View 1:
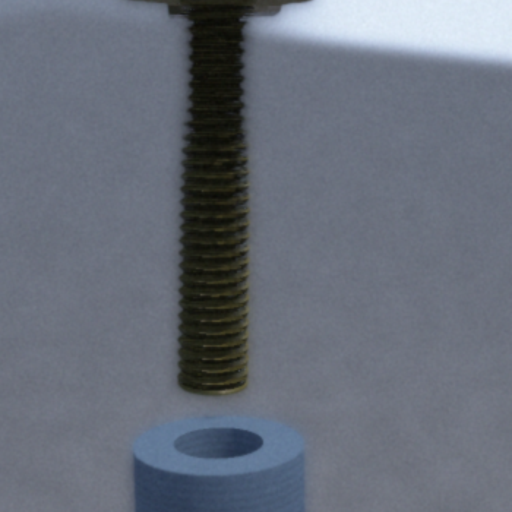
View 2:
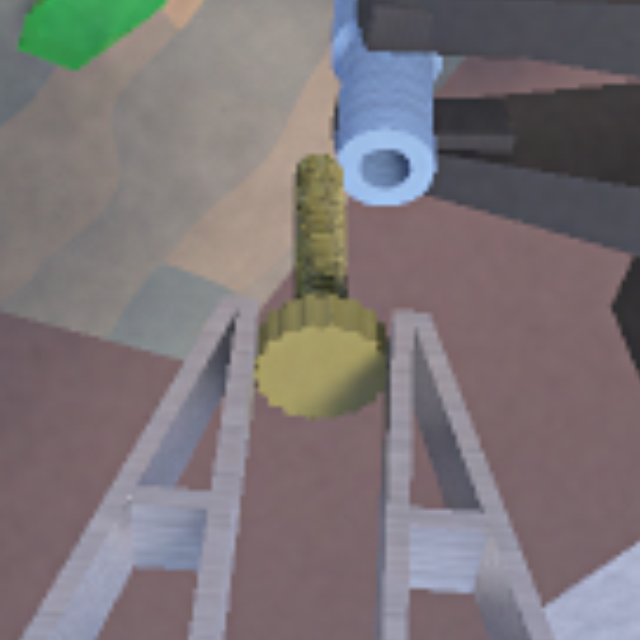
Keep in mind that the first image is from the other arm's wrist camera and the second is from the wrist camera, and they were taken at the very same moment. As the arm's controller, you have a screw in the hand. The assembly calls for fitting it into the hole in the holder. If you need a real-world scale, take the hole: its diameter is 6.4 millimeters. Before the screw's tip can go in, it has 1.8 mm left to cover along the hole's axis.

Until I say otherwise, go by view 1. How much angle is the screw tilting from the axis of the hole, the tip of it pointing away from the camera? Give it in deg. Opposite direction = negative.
3
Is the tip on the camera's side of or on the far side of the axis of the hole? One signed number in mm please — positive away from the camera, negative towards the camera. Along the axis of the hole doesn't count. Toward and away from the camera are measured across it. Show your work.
View 1: tip at x=212, y=385, hole at x=218, y=442
View 2: tip at x=319, y=171, hole at x=385, y=168
Let g be the gap along the axis, d the offset away from view 1's camera, and s the offset to the right in view 1
s ≈ -0.3 mm
In view 1 it looks 4.4 mm out along the axis: 0.94 g + 0.34 d = 4.4
In view 2 it looks -8.0 mm across the axis (right is positive): -0.99 d + 0.16 s = -8.0
Solving: g = 1.8 mm, d = 8.0 mm
Answer: 8.0
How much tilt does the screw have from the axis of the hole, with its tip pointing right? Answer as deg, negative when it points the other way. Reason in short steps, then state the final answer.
Tip at x=212, y=385
20 mm back along its center line: x=215, y=131
If it were straight, that would be at x=206, y=131
The difference has a component of 9.4 px right
At about 13.12 px/mm, that's 9.4 / 13.12 = 0.7 mm
Its tail end leans asin(0.7 / 20) = 2° that way, so its tip points left
Answer: -2
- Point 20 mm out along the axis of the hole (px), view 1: x=211, y=159
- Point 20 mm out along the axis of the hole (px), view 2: x=383, y=281
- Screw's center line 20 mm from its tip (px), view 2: x=320, y=281
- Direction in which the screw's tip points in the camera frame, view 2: [-0.02, -0.73, 0.68]
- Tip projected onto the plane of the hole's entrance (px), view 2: x=319, y=162
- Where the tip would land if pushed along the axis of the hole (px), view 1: x=213, y=407
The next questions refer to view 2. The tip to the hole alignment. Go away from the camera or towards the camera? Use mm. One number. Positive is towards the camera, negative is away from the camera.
-0.6
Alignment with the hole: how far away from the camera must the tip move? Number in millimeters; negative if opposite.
0.6
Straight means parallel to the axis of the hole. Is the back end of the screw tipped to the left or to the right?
right
